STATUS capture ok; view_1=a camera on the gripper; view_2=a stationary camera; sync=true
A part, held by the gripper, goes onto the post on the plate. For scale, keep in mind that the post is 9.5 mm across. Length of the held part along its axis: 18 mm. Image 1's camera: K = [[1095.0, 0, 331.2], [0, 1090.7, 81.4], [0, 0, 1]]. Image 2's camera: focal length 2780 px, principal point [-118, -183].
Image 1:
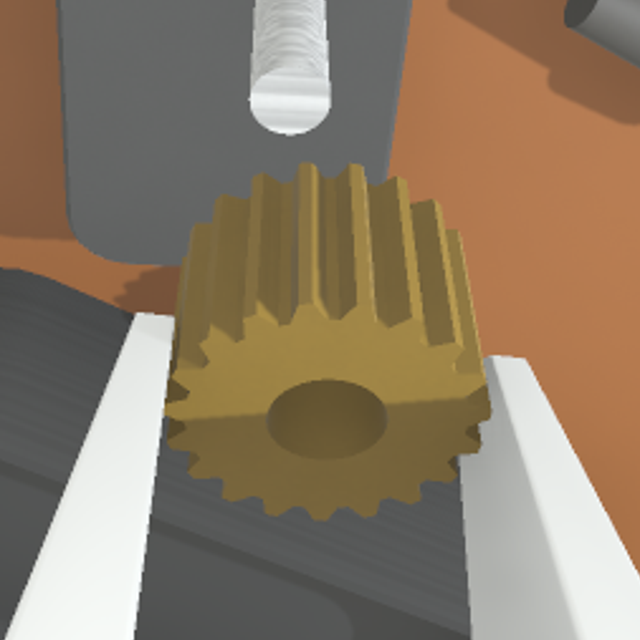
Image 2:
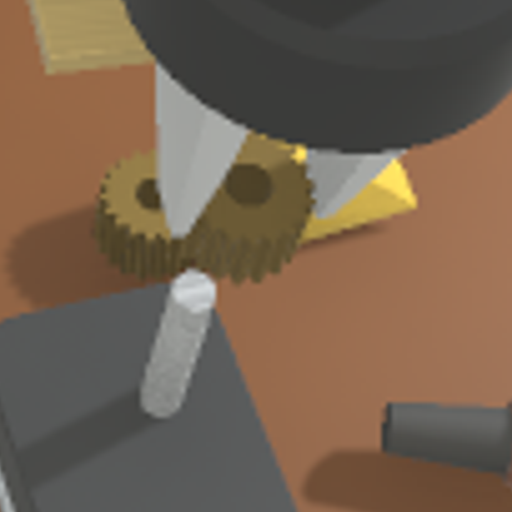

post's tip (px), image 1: [290, 101]
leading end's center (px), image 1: [324, 273]
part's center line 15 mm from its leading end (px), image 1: [326, 396]
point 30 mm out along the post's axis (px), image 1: [290, 272]
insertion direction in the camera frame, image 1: [-0.03, -0.52, 0.85]
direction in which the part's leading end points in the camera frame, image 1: [-0.02, -0.55, 0.83]
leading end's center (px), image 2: [233, 226]
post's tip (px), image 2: [194, 290]
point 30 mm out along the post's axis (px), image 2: [217, 218]
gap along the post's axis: 28 mm
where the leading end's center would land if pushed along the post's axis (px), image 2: [211, 293]
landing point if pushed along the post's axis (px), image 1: [317, 113]
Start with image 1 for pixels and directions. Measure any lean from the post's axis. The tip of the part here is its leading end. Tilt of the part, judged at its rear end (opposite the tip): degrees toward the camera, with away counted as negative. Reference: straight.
-2°
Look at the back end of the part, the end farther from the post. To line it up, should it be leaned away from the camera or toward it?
Toward it
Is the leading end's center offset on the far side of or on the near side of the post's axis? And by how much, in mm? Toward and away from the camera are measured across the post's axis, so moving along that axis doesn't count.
far side, 2 mm
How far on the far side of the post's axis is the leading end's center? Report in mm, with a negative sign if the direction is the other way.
2
